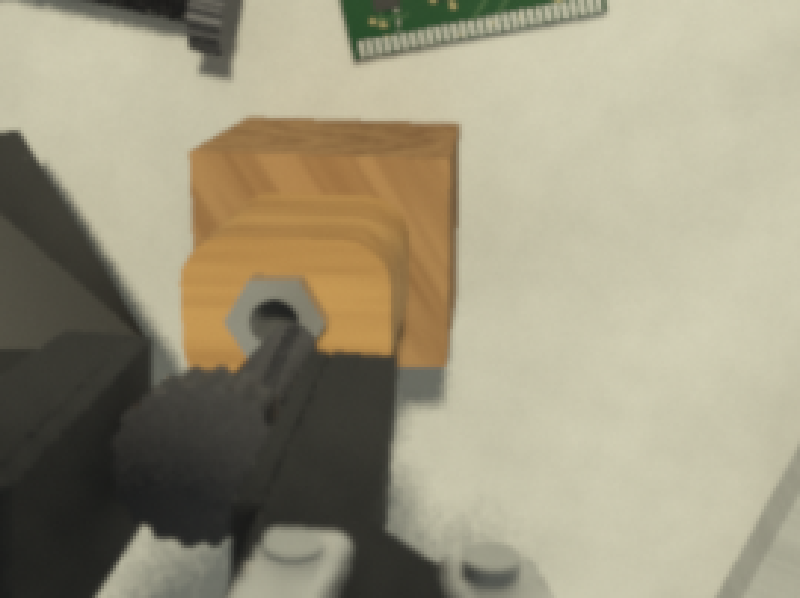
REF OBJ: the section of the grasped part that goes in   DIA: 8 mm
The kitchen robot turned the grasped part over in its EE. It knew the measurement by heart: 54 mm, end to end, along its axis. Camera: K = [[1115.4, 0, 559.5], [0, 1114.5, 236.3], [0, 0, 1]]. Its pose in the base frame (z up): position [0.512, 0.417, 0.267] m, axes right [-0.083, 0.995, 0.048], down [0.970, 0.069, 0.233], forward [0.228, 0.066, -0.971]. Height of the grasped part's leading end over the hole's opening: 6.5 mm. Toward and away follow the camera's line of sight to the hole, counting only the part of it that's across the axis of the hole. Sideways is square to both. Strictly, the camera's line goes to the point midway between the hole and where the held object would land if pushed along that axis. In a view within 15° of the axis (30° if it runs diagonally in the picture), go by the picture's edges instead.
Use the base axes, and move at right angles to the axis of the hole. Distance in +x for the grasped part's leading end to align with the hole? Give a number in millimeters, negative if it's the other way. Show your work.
Move right ≈ -4.3 mm, along [0.46, 0.89, 0.00]
Move away from the camera ≈ 0.7 mm, along [0.89, -0.46, 0.00]
x: -4.3 × 0.46 + 0.7 × 0.89 = -1.4 mm
Final answer: -1.4
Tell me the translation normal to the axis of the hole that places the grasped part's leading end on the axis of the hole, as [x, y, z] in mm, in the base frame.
[-1.4, -4.1, 0.0]
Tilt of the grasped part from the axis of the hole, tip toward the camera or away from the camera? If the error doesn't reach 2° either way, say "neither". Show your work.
Tip at (292, 346)
50 mm back along its center line: (205, 454)
If it were straight, that would be at (211, 489)
The difference has a component of 27.6 px toward the camera
At about 8.14 px/mm, that's 27.6 / 8.14 = 3.4 mm
Its tail end leans asin(3.4 / 50) = 4° that way, so its tip points away from the camera
Final answer: Away
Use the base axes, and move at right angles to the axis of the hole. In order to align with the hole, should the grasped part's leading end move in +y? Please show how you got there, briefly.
Move right ≈ -4.3 mm, along [0.46, 0.89, 0.00]
Move away from the camera ≈ 0.7 mm, along [0.89, -0.46, 0.00]
y: -4.3 × 0.89 + 0.7 × -0.46 = -4.1 mm
Final answer: No
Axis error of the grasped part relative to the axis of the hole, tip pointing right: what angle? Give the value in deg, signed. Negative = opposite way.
3
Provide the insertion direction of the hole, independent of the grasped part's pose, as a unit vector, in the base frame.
[0.00, 0.00, -1.00]
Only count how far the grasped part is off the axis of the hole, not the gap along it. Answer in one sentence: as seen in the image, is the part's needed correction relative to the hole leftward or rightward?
Its needed correction is leftward.
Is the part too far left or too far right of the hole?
right
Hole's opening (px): (274, 323)
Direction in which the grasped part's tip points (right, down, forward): [-0.04, -0.15, 0.99]
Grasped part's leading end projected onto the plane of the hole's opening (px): (300, 333)
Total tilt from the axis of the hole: 5°
